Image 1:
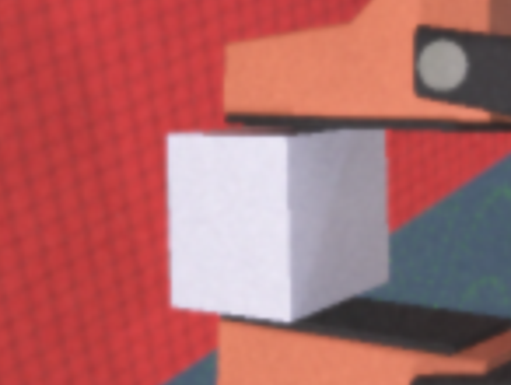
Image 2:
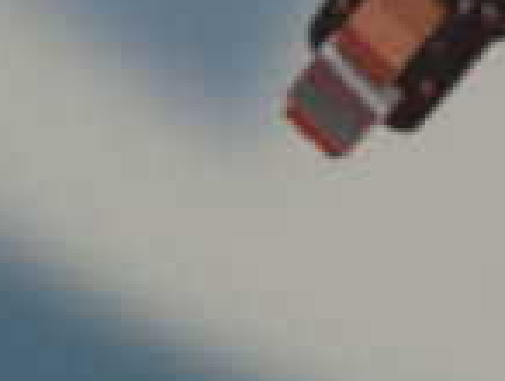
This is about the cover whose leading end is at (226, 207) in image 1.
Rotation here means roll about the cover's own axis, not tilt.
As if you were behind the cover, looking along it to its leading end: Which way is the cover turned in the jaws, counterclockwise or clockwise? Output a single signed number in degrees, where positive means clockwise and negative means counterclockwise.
-3
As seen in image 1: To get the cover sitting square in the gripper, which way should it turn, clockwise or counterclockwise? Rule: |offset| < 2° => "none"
Clockwise
